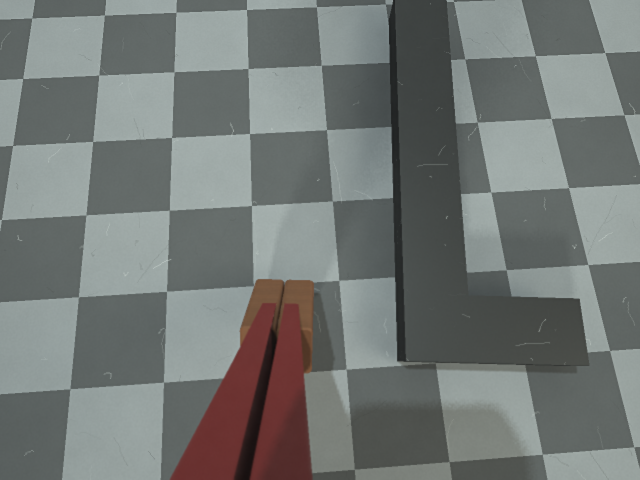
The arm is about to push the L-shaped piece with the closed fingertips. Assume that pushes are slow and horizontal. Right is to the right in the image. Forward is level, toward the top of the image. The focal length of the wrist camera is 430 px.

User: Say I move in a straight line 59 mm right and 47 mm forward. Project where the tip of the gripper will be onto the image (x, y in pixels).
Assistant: (442, 178)

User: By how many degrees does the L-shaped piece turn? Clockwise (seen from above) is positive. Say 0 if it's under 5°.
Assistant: 0

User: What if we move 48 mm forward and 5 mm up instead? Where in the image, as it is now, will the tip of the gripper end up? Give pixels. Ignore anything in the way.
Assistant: (287, 167)
